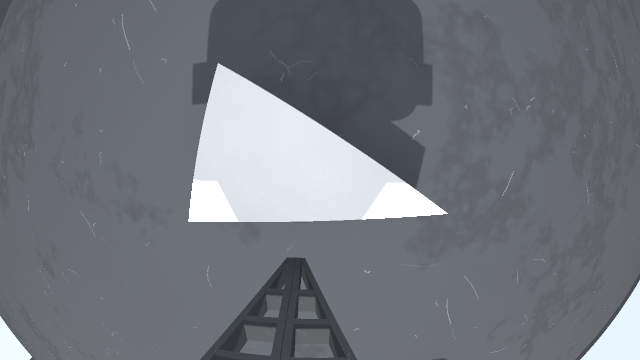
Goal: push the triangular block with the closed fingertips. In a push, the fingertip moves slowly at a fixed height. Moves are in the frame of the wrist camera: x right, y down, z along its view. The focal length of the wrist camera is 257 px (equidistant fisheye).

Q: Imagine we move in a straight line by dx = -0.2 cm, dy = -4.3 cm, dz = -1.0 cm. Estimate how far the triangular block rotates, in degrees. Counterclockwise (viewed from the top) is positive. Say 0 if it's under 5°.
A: 0

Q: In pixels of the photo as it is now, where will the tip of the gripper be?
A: (288, 177)

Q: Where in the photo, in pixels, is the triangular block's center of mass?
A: (289, 160)
